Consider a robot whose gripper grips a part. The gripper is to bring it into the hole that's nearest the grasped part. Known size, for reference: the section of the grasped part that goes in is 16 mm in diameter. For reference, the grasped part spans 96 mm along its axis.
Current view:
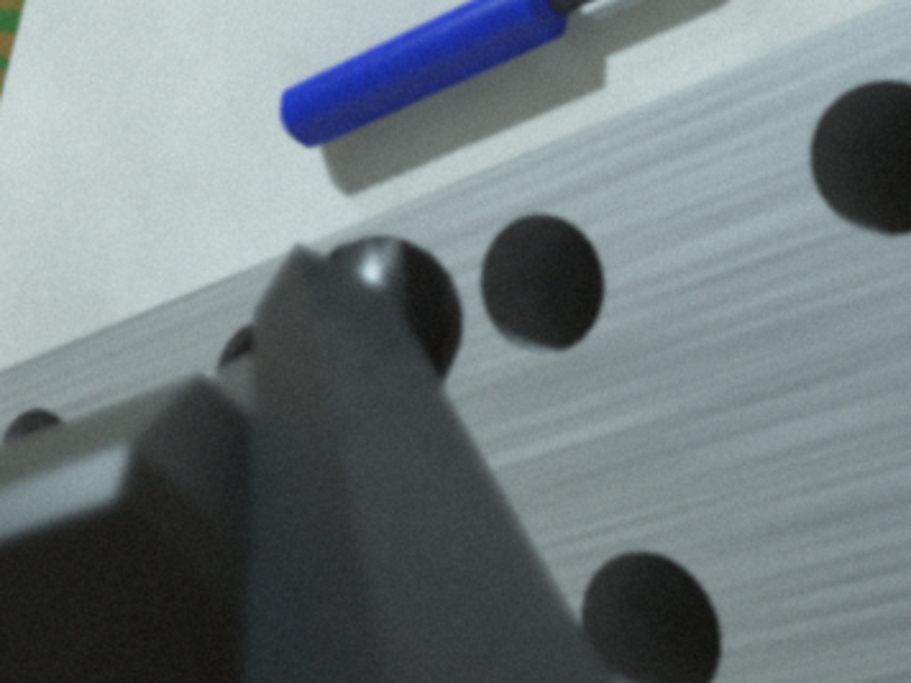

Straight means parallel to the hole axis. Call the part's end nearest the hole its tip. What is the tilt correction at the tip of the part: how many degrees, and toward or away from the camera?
25° toward the camera
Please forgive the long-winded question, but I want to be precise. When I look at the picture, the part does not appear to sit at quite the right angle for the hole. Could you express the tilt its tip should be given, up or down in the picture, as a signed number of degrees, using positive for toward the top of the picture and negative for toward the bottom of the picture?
-12°
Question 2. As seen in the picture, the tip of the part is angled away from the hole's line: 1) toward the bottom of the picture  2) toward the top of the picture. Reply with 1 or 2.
2
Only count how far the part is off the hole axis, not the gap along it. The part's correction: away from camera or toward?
Away from the camera.
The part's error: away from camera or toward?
Toward the camera.
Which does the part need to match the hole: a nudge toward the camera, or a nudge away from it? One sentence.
It needs a nudge away from the camera.
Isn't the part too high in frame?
No
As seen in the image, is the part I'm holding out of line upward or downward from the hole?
downward
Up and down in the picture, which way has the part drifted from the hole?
Down
